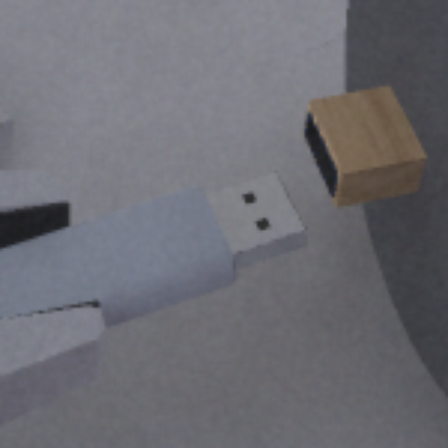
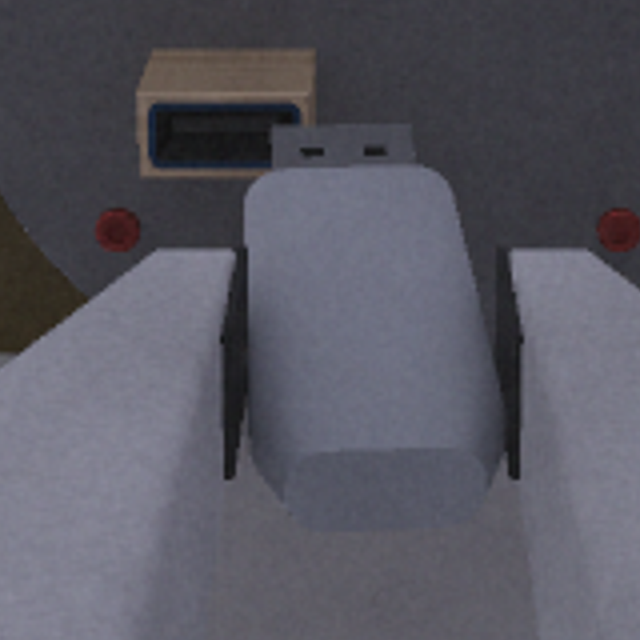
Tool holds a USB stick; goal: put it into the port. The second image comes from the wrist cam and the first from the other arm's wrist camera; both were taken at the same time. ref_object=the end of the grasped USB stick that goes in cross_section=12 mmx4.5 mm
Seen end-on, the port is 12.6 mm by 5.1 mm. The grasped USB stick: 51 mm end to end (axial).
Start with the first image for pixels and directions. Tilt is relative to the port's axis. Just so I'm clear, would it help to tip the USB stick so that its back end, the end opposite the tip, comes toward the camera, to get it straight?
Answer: Yes
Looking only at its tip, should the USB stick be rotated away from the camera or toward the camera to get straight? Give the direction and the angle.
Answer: Away from the camera, 2°
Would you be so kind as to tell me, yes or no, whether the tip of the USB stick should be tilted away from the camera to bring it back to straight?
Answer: Yes
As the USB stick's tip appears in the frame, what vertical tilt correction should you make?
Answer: Tip tilted down
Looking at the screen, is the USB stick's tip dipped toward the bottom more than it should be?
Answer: No
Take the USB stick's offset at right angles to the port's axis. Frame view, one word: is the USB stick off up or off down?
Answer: down
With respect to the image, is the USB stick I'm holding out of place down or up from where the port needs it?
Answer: down
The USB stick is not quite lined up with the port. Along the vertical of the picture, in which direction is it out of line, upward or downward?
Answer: Downward
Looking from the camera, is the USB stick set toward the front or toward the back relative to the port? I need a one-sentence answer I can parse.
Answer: It is set toward the front.
